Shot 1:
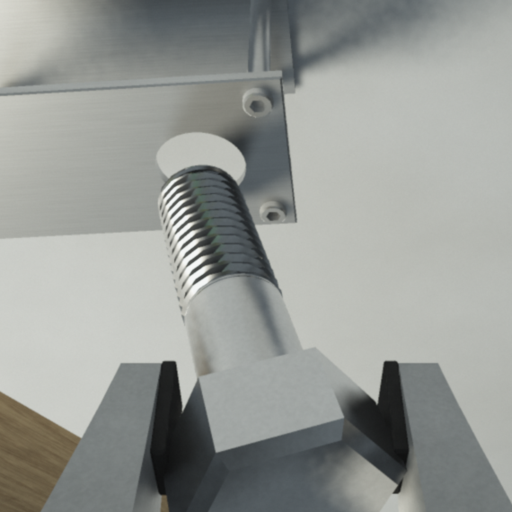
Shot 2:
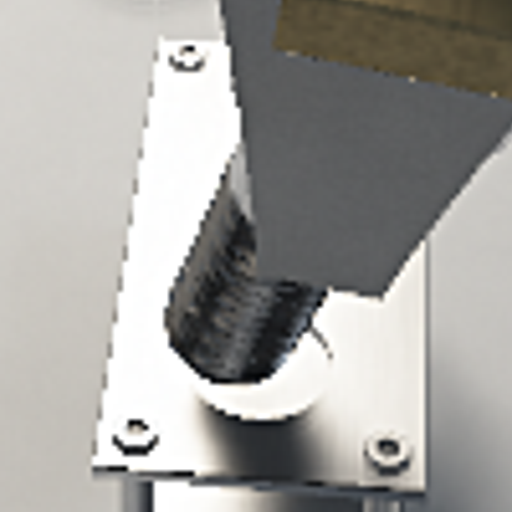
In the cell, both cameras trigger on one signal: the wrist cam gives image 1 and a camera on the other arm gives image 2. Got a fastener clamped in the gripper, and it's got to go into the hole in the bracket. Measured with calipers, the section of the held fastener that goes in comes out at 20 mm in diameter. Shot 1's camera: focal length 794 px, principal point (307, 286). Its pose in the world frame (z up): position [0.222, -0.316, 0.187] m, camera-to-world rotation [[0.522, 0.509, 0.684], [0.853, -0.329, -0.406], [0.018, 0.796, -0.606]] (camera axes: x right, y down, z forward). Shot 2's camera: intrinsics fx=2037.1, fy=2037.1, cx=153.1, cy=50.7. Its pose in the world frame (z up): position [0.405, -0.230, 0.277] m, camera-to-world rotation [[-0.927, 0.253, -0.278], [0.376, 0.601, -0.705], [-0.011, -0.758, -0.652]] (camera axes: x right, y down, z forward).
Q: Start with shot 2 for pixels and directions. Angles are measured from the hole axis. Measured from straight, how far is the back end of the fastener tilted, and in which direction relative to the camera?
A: 16°, toward the camera
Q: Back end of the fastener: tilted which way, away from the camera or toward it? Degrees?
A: Toward the camera, 16°
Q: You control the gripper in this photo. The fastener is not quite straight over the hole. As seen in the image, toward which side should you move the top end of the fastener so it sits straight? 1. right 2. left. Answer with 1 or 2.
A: 2
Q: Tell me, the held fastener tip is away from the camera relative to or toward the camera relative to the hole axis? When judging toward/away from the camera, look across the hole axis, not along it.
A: away
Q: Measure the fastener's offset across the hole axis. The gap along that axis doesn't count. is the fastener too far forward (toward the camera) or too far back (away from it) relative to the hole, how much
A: too far back, 1 mm
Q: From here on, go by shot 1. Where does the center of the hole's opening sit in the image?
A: (200, 166)
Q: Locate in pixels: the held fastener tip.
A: (199, 200)
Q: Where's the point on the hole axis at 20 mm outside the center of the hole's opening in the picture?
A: (195, 231)
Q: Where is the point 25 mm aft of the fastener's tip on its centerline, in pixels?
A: (218, 262)
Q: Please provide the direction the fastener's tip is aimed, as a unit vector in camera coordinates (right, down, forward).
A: [-0.26, -0.59, 0.76]
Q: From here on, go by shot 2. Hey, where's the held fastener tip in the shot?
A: (228, 325)
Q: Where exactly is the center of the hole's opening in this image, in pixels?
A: (260, 361)
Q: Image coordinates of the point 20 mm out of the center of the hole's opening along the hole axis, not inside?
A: (263, 264)
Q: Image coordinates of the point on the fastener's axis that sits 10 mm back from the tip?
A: (244, 295)
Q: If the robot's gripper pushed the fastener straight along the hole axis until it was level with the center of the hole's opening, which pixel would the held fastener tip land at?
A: (228, 355)
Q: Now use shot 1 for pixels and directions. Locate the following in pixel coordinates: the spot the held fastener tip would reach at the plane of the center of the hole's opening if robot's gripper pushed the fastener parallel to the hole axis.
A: (201, 180)
